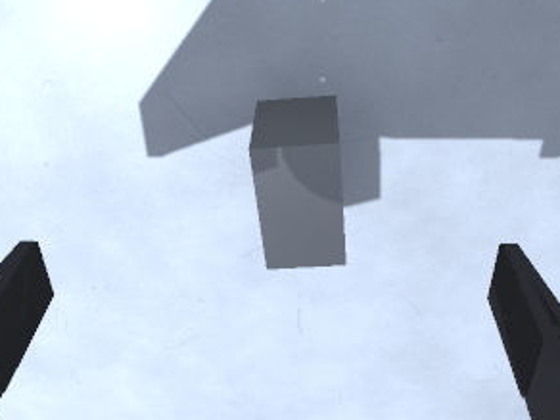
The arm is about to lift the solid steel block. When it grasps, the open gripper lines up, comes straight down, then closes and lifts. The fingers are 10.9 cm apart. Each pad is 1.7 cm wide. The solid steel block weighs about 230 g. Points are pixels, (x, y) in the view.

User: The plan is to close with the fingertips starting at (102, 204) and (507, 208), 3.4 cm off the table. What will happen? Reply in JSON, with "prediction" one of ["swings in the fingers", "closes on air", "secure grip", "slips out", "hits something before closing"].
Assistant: {"prediction": "closes on air"}
